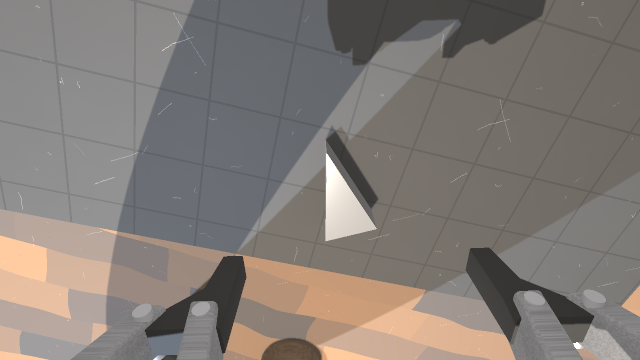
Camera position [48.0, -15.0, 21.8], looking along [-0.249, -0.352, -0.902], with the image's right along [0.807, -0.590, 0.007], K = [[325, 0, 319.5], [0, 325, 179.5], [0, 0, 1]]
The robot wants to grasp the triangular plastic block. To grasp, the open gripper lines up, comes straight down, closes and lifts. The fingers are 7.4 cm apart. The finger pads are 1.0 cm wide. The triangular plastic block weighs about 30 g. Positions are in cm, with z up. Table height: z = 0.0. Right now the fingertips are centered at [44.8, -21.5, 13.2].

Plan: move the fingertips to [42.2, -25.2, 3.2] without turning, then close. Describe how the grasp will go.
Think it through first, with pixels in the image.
Open fingertips: [283, 219] and [393, 215]
Their height above the table: 3.2 cm
Way in: clear.
Between the pads: nothing. They close 0.5 cm short of it.
Answer: The fingers miss it, and close on air.
